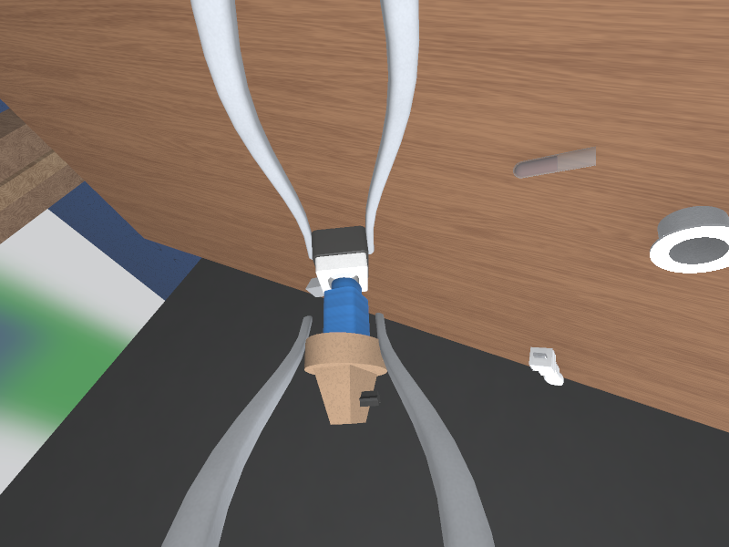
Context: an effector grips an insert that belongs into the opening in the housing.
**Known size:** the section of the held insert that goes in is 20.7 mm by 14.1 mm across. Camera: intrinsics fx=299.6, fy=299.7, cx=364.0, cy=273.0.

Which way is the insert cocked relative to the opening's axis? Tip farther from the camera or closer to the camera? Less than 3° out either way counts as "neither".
neither

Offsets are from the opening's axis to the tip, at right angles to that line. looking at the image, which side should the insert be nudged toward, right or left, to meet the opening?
left

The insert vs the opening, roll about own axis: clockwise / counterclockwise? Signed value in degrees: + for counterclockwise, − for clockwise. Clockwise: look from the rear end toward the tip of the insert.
19

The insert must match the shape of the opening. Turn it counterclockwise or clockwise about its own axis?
Clockwise

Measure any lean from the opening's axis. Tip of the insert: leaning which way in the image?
Right

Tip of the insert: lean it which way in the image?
Left

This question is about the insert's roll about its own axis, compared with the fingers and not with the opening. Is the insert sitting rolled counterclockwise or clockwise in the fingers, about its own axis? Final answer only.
Counterclockwise
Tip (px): (346, 284)
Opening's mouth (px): (343, 282)
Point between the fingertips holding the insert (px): (343, 317)
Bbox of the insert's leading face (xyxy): [332, 277, 360, 291]
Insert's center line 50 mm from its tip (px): (348, 380)
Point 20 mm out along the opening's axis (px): (347, 317)
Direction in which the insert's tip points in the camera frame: [-0.04, -0.90, 0.43]
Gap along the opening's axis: 1 mm
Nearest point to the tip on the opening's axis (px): (344, 283)
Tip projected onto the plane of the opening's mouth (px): (346, 283)
